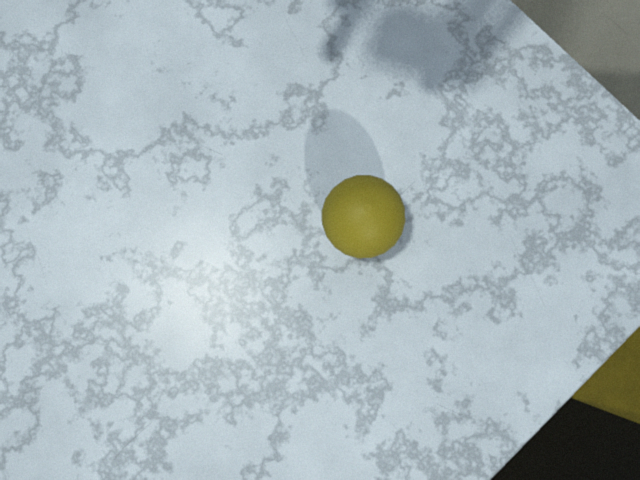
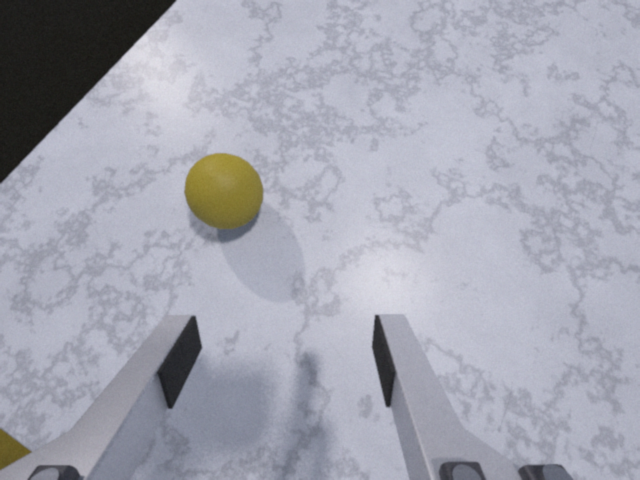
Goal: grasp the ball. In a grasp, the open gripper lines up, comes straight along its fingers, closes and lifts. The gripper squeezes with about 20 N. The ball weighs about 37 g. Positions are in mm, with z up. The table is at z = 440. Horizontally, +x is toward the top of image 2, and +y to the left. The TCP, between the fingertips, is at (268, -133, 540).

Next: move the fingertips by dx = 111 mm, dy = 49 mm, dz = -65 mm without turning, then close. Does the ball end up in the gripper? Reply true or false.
false
